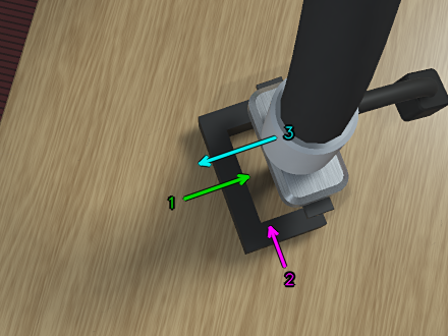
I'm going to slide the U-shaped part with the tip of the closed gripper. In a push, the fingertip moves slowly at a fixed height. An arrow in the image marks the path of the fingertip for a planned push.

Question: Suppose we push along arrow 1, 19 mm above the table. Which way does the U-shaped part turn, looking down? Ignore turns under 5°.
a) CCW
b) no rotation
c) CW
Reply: b
